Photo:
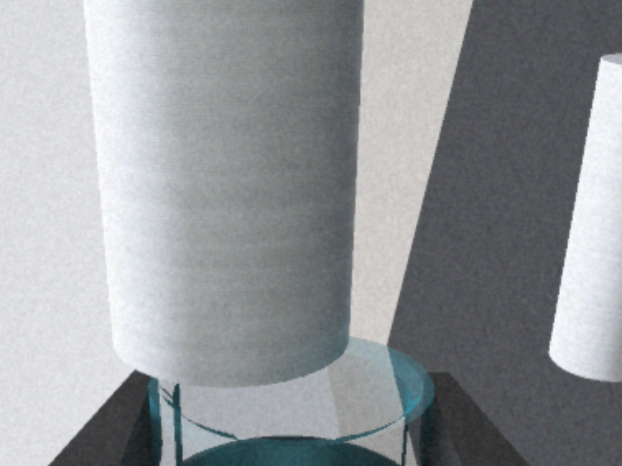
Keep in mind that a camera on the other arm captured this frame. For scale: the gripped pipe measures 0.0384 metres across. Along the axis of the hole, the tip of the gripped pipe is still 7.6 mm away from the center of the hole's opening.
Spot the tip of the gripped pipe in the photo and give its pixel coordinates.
[232, 334]
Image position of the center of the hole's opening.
[291, 379]
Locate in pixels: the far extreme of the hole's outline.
[288, 337]
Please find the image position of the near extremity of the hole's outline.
[295, 434]
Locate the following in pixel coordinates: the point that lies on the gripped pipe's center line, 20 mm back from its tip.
[229, 214]
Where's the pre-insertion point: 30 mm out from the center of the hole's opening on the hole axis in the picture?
[293, 199]
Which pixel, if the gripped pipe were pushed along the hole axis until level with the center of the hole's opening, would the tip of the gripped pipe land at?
[232, 376]
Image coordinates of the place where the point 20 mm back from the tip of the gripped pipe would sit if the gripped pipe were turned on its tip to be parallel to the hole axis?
[229, 213]
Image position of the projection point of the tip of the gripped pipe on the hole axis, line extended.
[292, 337]
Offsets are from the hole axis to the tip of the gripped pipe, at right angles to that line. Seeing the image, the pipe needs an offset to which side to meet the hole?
The right
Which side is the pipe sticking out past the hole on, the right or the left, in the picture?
left
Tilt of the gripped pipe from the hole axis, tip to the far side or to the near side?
Far side
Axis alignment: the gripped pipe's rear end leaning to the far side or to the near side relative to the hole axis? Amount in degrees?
Near side, 3 degrees
